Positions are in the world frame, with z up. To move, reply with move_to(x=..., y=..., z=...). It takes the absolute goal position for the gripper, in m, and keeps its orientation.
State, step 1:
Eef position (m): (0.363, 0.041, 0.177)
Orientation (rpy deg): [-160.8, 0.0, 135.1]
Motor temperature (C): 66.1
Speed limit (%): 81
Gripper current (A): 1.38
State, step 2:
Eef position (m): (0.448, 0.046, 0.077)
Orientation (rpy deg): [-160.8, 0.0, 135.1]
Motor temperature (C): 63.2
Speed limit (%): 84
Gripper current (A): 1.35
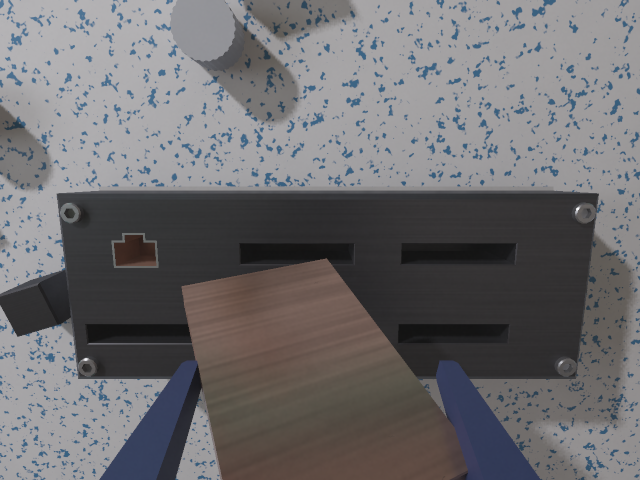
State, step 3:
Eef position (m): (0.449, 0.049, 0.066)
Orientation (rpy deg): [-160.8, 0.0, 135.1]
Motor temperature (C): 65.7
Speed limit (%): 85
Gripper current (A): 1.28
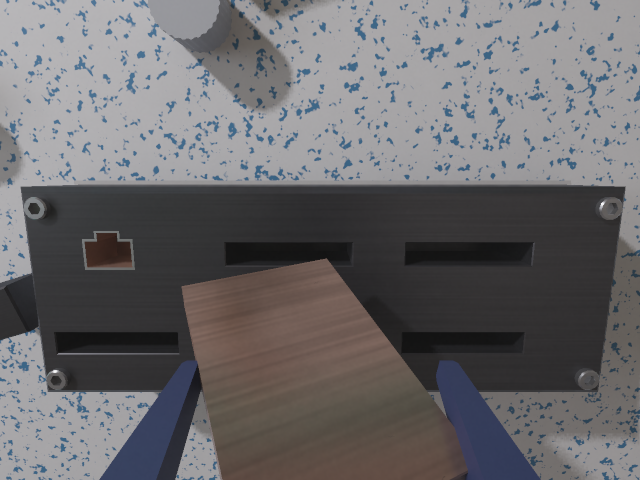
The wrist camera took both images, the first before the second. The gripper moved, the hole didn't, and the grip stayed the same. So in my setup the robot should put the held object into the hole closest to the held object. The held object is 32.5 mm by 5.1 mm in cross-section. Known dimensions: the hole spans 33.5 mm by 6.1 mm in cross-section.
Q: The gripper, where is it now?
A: (0.449, 0.049, 0.066)
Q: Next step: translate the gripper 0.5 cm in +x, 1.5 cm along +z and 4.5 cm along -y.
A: move_to(x=0.454, y=0.004, z=0.081)
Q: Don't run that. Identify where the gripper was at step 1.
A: (0.363, 0.041, 0.177)
